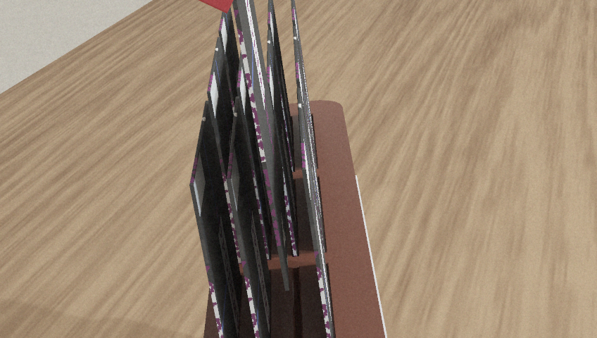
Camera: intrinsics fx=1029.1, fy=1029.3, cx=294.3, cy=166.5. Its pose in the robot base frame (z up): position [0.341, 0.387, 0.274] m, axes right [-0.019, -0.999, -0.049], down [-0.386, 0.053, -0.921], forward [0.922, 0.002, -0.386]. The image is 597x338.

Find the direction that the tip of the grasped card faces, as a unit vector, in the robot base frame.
[0.11, -0.10, -0.99]
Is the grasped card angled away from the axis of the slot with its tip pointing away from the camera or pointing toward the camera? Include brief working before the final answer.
Tip at [284, 225]
50 mm back along its center line: [250, 36]
If it were straight, that would be at [252, 28]
The difference has a component of 6.5 px toward the camera
At about 1.16 px/mm, that's 6.5 / 1.16 = 5.6 mm
Its rear end leans asin(5.6 / 50) = 6° that way, so its tip points away from the camera
Final answer: away
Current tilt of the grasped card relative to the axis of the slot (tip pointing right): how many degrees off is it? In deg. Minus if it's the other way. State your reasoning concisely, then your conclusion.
Tip at [284, 225]
50 mm back along its center line: [250, 36]
If it were straight, that would be at [252, 28]
The difference has a component of 3.0 px left
At about 4.48 px/mm, that's 3.0 / 4.48 = 0.7 mm
Its rear end leans asin(0.7 / 50) = 1° that way, so its tip points right
Final answer: +1
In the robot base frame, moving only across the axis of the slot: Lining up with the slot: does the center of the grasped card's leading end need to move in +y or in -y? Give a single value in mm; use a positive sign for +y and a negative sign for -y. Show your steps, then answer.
Move right ≈ -0.3 mm, along [0.06, -0.99, 0.09]
Move away from the camera ≈ -1.3 mm, along [1.00, 0.06, -0.01]
y: -0.3 × -0.99 + -1.3 × 0.06 = 0.2 mm
Final answer: +0.2
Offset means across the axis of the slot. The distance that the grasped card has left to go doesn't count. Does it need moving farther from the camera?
No.
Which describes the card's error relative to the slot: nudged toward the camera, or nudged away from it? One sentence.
It's nudged away from the camera.
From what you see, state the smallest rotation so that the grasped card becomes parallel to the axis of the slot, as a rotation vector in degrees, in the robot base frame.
[0, 6, -1]
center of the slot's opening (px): [297, 318]
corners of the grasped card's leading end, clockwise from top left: [280, 174], [283, 174], [289, 287], [285, 287]
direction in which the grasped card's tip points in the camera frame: [0.14, 0.86, 0.48]
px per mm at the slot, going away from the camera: 2.1
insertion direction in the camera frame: [0.14, 0.91, 0.38]
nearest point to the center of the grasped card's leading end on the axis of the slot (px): [283, 228]
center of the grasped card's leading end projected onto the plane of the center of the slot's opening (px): [298, 315]
